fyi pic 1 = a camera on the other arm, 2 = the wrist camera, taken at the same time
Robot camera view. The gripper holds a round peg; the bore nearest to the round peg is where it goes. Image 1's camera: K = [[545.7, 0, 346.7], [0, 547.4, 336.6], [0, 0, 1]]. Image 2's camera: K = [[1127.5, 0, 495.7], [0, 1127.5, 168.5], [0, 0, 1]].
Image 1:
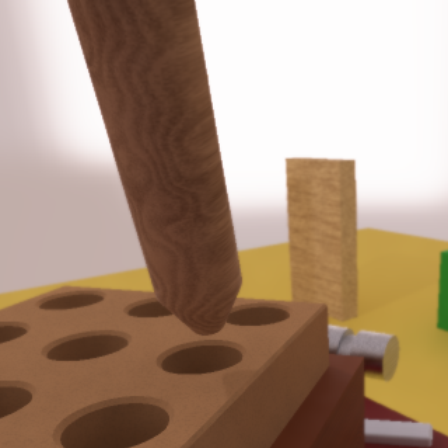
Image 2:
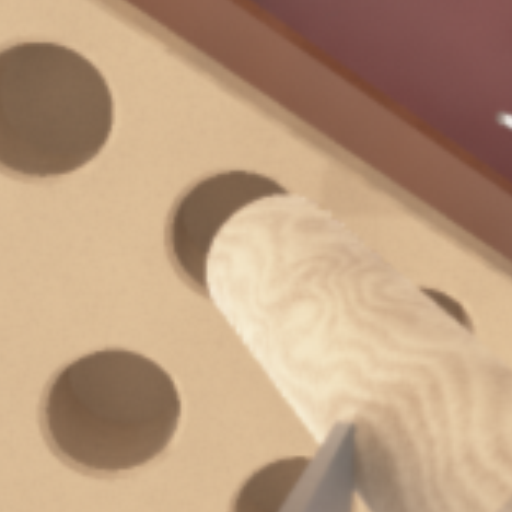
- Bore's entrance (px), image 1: (202, 355)
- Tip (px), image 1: (208, 324)
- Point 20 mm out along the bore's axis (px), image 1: (196, 306)
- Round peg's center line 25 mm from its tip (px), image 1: (195, 268)
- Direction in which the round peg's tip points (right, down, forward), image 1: [0.01, 0.76, 0.65]
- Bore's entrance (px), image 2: (238, 235)
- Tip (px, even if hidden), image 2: (251, 234)
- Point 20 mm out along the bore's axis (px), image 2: (235, 257)
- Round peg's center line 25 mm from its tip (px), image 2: (288, 274)
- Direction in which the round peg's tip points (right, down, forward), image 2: [-0.49, -0.28, 0.83]
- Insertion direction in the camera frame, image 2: [-0.19, -0.18, 0.97]
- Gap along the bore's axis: 13.4 mm
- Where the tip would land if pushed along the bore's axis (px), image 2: (252, 221)
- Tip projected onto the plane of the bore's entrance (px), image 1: (212, 357)
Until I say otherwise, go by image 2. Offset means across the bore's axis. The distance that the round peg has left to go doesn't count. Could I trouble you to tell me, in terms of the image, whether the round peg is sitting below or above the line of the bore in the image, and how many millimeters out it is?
Above, 3.3 mm
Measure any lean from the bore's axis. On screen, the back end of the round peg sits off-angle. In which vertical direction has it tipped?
Down
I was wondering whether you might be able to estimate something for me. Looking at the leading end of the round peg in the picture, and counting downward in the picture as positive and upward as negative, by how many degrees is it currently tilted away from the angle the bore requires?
-7.0°
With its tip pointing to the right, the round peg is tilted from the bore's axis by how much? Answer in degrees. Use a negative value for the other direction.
-18.3
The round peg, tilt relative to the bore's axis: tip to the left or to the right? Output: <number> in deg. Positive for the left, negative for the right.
18.3
